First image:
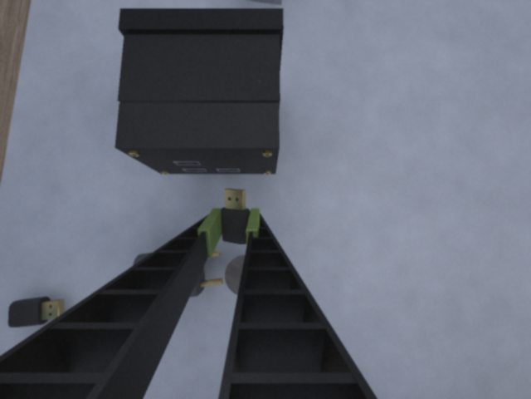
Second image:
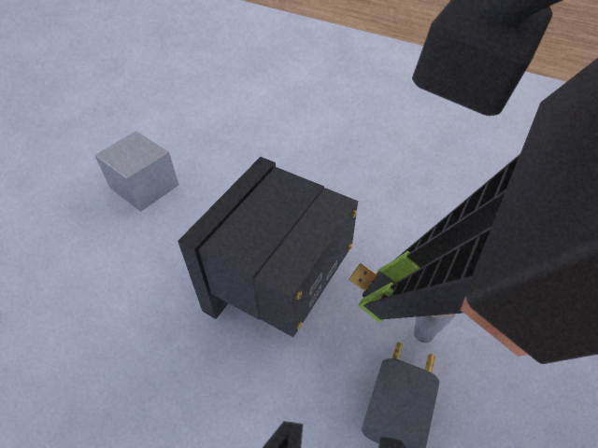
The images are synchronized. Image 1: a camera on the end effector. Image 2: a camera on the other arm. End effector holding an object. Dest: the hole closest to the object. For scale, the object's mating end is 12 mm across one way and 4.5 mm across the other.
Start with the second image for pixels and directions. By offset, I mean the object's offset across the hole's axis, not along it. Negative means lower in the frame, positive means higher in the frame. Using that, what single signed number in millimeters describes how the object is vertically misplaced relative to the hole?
+5.2 mm
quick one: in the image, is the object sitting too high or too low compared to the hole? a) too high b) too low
a
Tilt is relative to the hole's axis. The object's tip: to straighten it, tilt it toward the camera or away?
Away, by 17°.
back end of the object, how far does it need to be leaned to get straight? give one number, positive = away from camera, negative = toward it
-17°
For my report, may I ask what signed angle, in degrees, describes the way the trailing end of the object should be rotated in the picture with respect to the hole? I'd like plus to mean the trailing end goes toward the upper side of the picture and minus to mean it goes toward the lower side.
+11°
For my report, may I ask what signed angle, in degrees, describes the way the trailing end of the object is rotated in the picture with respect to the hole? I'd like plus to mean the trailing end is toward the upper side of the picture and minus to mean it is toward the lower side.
-11°
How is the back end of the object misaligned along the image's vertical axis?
Tilted down
